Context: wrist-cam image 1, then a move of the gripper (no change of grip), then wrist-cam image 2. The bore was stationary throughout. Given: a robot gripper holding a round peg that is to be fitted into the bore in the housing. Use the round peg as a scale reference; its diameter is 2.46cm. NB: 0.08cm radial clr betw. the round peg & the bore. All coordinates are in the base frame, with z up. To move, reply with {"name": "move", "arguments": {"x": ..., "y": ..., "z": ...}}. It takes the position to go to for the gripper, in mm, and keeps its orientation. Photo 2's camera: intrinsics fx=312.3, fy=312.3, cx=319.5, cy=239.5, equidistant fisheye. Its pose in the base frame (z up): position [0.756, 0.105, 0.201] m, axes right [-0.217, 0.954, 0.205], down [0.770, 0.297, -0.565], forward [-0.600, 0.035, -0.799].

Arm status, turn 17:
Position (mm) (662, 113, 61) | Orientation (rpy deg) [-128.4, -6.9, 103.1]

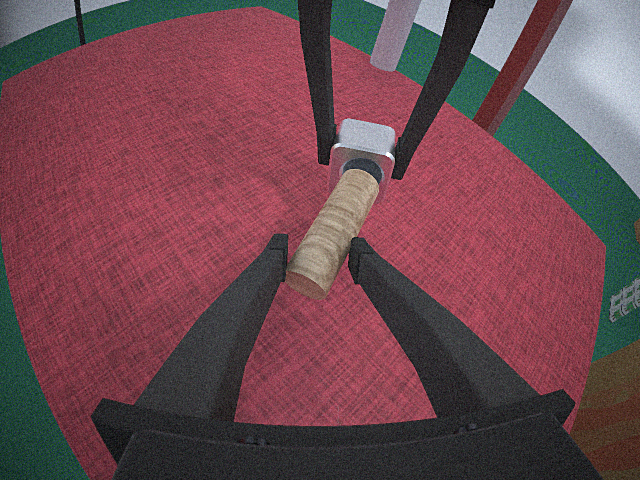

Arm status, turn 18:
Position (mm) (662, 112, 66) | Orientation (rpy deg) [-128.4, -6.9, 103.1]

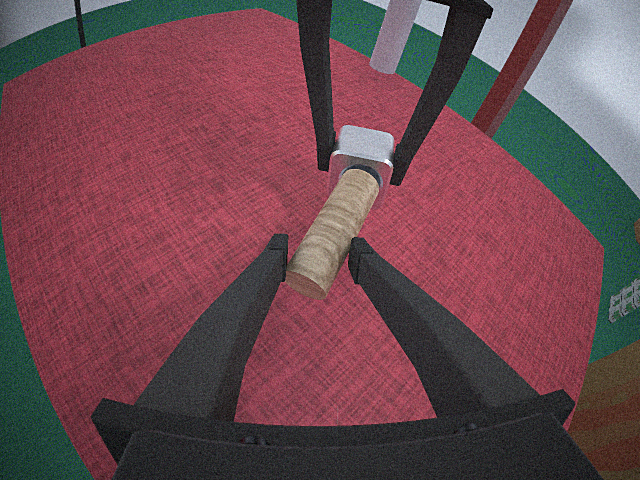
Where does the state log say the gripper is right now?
(662, 112, 66)
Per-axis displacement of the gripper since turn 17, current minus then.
(0, -1, 5)
